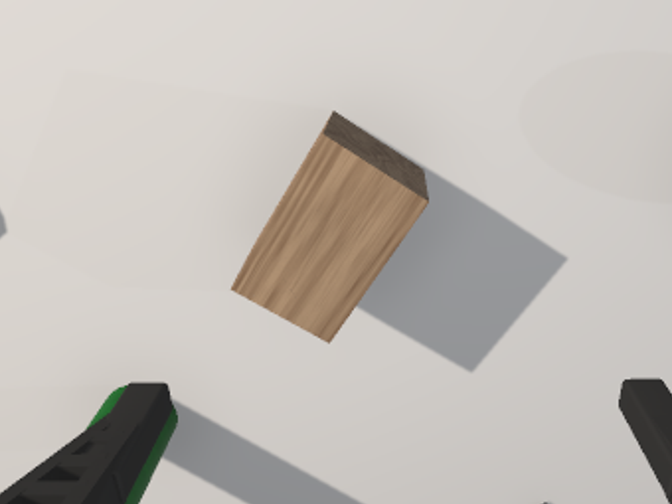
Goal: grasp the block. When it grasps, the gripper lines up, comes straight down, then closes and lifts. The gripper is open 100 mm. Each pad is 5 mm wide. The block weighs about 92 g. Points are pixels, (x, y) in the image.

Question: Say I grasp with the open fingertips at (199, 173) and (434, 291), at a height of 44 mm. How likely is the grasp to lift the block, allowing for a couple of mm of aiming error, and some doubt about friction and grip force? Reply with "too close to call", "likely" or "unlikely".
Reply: too close to call
